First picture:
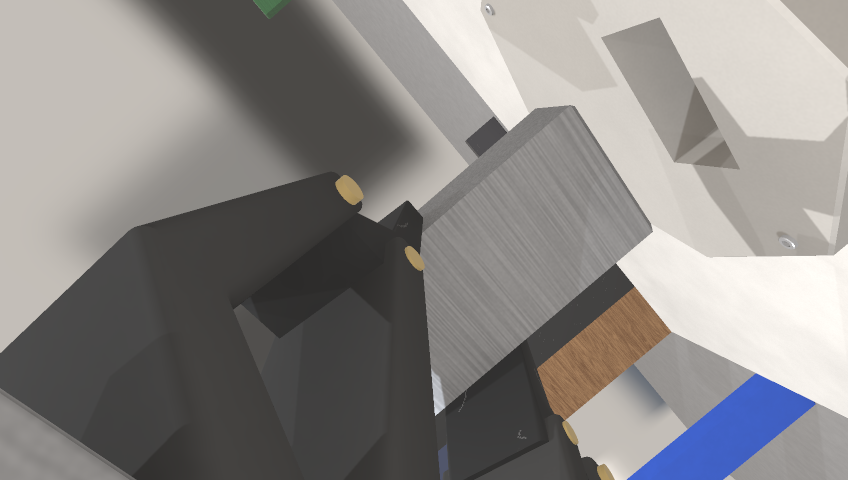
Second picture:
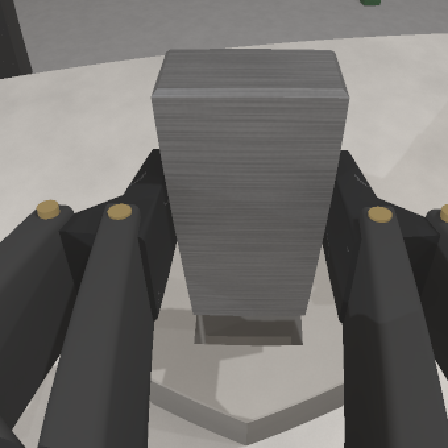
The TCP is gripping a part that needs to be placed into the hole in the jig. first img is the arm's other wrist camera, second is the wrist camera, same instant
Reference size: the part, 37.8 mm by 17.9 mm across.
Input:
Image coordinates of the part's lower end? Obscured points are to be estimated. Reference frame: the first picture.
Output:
(596, 165)
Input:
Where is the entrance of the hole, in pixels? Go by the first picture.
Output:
(667, 101)
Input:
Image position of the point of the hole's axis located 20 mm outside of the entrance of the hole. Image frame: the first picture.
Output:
(606, 153)
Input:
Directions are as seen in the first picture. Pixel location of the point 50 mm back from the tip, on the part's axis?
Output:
(443, 296)
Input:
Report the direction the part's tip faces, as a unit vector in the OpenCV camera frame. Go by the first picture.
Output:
[0.76, -0.65, -0.03]
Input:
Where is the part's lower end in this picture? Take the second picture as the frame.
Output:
(249, 295)
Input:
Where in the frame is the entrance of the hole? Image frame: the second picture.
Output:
(248, 320)
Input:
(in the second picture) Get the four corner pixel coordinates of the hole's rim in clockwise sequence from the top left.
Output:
(198, 295), (299, 296), (302, 345), (193, 343)
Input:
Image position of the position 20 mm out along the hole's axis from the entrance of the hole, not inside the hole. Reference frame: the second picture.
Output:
(249, 296)
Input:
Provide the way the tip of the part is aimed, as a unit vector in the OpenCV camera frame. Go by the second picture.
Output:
[0.01, 0.78, 0.63]
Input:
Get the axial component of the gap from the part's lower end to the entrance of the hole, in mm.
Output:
24 mm
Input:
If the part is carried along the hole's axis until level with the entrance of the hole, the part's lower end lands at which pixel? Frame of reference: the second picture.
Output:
(248, 324)
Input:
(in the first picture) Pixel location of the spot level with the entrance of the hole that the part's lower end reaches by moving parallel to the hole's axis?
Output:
(672, 100)
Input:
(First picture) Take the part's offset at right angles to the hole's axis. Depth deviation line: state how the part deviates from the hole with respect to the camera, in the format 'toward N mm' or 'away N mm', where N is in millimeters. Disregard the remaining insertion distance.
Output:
toward 2 mm
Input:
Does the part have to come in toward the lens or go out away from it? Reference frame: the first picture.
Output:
out
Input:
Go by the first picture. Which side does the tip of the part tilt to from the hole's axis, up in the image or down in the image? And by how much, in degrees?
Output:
0°
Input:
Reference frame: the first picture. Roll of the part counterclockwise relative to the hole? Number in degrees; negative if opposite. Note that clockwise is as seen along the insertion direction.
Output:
0
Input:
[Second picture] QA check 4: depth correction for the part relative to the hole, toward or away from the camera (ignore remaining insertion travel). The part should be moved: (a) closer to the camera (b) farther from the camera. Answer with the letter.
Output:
b
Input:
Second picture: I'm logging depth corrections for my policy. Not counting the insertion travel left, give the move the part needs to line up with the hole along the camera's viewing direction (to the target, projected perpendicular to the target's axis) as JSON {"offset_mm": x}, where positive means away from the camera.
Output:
{"offset_mm": 2}
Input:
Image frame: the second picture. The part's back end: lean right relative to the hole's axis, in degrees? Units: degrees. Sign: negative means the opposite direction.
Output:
0
